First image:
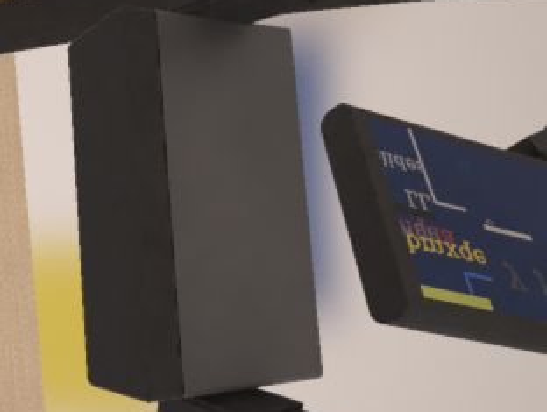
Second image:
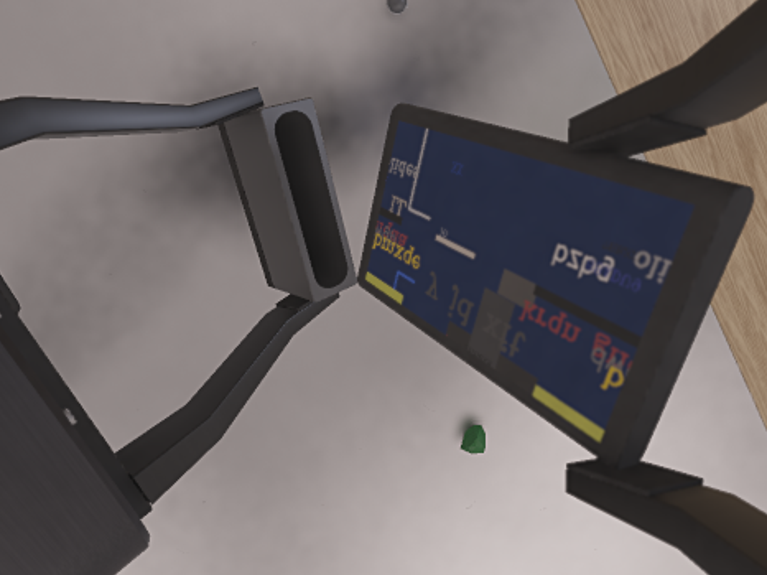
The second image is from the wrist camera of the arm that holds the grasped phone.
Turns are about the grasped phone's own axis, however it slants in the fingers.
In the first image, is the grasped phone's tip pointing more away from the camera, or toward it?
toward

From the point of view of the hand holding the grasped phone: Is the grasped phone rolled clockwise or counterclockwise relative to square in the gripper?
counterclockwise
